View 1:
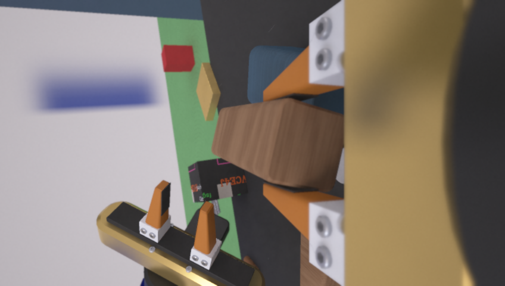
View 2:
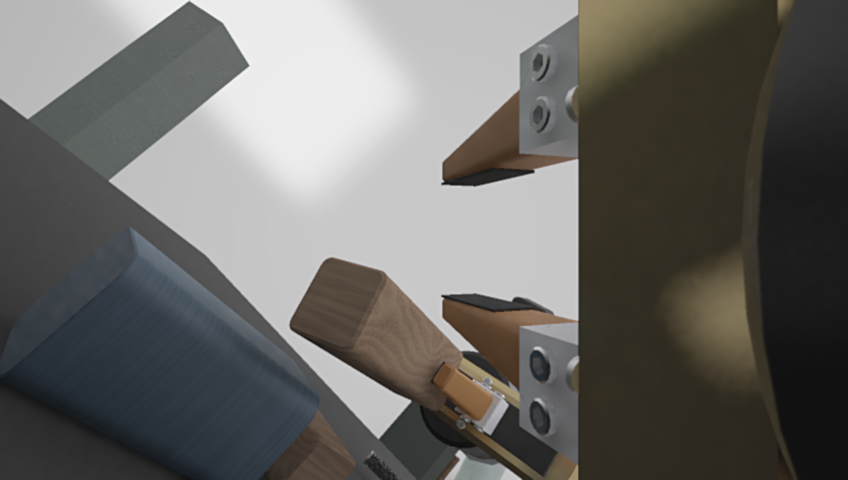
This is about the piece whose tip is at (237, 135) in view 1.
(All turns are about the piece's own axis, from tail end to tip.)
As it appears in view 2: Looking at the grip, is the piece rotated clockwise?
No
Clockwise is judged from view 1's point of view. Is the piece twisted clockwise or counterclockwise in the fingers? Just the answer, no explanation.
Clockwise
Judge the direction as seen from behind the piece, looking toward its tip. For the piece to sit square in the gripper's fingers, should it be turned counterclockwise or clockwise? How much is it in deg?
12.0° counterclockwise
